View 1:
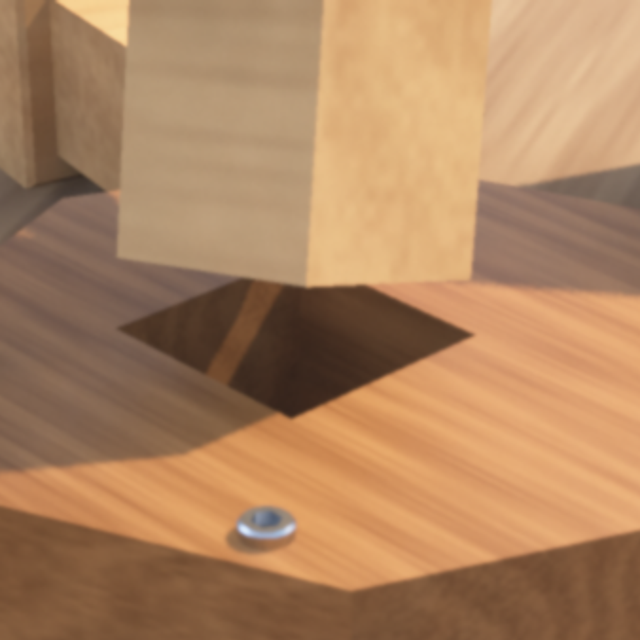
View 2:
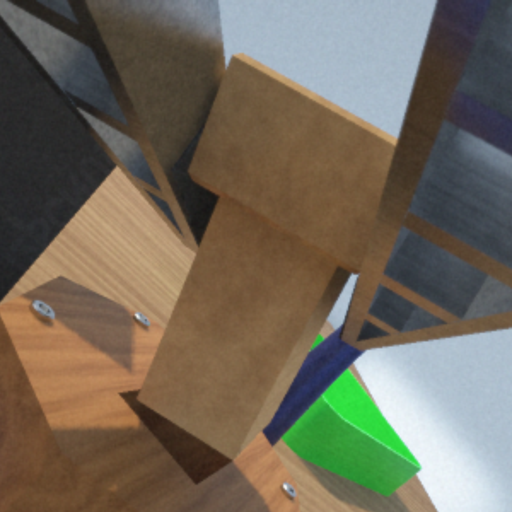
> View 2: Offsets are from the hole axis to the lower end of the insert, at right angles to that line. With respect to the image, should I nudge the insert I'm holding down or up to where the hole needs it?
up
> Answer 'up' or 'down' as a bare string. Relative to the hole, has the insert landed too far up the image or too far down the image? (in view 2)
down
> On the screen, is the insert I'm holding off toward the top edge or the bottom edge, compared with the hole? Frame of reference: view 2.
bottom
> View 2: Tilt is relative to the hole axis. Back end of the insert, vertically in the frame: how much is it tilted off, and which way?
18°, up
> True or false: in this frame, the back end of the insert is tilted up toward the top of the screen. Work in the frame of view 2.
True
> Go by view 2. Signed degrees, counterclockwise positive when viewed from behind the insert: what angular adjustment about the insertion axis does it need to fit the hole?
-4
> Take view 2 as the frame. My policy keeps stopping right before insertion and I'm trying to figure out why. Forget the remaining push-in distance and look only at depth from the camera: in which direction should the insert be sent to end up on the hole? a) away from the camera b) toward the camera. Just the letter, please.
b
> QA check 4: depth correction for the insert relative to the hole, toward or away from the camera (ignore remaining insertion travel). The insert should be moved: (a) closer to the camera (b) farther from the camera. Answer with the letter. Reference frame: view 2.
a
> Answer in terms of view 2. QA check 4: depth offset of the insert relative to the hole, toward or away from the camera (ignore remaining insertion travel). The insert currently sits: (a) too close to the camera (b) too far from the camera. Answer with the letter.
b
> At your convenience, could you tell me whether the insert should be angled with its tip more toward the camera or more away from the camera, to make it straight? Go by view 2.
Toward
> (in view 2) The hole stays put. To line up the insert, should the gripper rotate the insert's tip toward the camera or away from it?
Rotate the tip 10° toward the camera.
